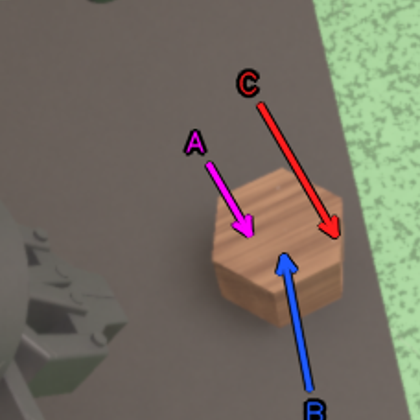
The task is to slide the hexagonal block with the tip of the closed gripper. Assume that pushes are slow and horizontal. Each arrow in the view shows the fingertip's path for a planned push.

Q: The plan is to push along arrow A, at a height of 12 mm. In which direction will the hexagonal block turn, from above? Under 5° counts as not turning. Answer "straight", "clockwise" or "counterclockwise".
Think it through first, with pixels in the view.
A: The push goes from (209, 164) to (249, 233).
In the view, it goes mostly down.
The center of mass is at (281, 248). Projected to the push's height, it's at (282, 253).
The push's line passes left of the center of mass.
Pushing down, left of the center of mass, turns it counterclockwise.
Answer: counterclockwise
